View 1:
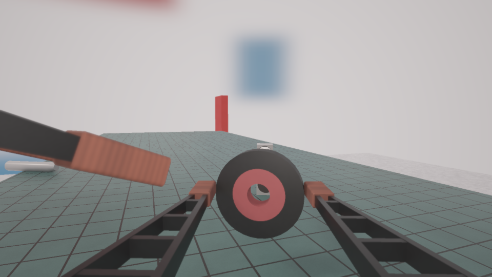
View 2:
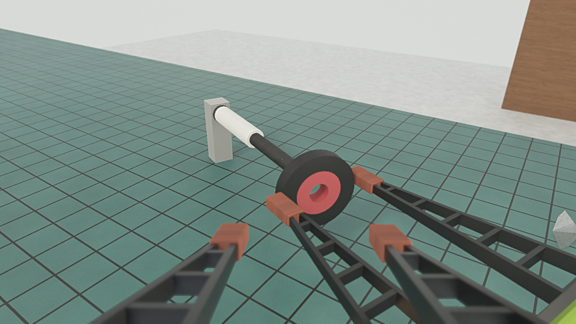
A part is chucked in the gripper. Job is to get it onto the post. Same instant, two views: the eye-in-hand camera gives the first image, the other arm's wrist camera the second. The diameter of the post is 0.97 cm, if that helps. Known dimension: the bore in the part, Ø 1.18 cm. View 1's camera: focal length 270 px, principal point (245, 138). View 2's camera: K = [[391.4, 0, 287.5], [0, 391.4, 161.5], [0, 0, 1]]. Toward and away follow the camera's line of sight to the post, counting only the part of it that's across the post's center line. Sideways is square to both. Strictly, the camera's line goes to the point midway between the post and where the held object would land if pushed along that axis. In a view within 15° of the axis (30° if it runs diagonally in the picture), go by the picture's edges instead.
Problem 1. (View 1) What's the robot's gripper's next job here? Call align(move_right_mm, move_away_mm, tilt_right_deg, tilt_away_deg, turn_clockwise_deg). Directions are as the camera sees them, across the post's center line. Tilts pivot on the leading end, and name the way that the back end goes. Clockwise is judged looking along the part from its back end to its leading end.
align(2.5, 0.1, 9, 0, 0)
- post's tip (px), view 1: (265, 184)
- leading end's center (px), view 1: (261, 190)
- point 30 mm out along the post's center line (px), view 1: (266, 201)
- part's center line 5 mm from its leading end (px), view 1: (259, 192)
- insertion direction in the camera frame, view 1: [0.07, -0.09, 0.99]
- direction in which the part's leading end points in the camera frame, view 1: [0.22, -0.09, 0.97]
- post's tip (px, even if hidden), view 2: (304, 176)
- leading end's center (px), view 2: (311, 185)
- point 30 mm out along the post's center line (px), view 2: (335, 199)
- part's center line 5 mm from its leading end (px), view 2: (315, 189)
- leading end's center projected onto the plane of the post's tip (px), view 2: (300, 177)
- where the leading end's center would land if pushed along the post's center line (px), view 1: (261, 184)
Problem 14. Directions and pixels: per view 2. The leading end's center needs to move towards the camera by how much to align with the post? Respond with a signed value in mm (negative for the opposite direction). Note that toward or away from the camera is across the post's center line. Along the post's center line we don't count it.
-1.8
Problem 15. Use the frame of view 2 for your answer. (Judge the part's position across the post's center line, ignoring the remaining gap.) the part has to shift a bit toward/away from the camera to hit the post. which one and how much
away, 1.8 mm
